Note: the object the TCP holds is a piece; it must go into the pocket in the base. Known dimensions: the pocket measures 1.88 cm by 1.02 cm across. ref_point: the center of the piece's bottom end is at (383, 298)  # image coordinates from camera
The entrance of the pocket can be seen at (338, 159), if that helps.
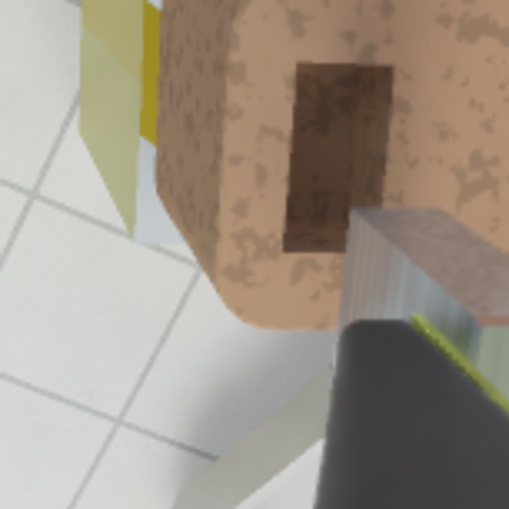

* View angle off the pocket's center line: 24 degrees
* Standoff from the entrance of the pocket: 8.2 mm
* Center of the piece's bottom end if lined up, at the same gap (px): (367, 181)

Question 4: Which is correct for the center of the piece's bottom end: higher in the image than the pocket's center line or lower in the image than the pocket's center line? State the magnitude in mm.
11.2 mm lower

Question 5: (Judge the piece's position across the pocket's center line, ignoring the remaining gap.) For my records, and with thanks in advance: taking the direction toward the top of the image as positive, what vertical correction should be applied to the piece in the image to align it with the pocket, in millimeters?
+11.2 mm

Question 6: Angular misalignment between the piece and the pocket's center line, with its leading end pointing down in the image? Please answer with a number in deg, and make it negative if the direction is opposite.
0
